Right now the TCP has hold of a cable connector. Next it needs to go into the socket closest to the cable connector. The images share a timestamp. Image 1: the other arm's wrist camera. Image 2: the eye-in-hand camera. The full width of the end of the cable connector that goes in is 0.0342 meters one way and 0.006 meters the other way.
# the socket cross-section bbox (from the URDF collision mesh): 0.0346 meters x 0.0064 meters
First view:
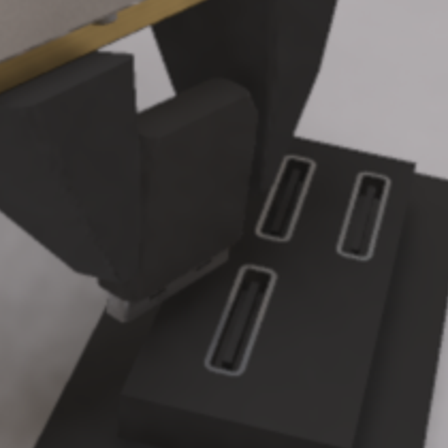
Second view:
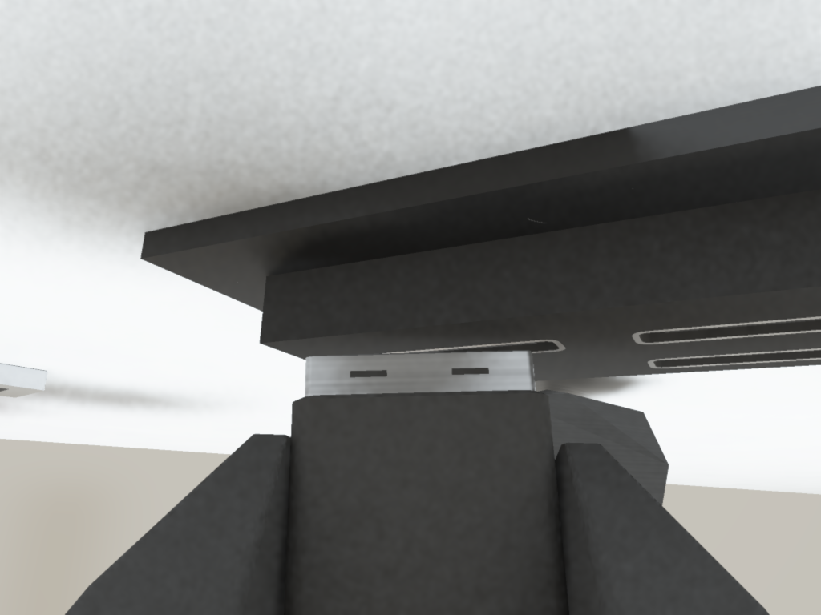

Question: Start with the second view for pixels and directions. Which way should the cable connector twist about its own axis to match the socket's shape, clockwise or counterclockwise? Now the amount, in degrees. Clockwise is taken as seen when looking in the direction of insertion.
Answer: 25 degrees counterclockwise
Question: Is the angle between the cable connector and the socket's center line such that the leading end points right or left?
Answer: Left
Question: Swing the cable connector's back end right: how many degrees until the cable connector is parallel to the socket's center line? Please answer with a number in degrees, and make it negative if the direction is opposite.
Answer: -3
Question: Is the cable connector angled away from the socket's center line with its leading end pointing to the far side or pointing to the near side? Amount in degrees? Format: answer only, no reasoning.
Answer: 1 degree to the far side
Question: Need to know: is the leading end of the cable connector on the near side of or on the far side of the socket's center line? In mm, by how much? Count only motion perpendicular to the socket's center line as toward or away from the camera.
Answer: 15.2 mm to the near side
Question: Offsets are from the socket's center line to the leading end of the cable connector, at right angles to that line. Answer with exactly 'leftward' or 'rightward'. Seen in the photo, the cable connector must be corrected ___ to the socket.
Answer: rightward
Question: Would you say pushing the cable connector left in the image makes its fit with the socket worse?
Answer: Yes
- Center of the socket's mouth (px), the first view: [242, 317]
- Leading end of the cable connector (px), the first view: [169, 284]
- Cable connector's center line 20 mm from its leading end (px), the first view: [177, 206]
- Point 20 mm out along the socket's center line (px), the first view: [252, 244]
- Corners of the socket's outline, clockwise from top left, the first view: [245, 267], [273, 273], [237, 373], [207, 366]
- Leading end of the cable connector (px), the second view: [418, 357]
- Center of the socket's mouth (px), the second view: [460, 352]
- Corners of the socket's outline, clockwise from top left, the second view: [367, 355], [551, 340], [561, 349], [383, 362]
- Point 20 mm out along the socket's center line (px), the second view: [459, 468]
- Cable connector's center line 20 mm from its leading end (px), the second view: [422, 492]
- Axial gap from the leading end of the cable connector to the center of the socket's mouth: 4.5 mm
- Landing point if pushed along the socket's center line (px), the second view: [419, 329]
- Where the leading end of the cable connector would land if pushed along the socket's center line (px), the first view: [167, 300]
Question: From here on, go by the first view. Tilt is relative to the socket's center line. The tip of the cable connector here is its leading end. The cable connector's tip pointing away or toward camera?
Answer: toward
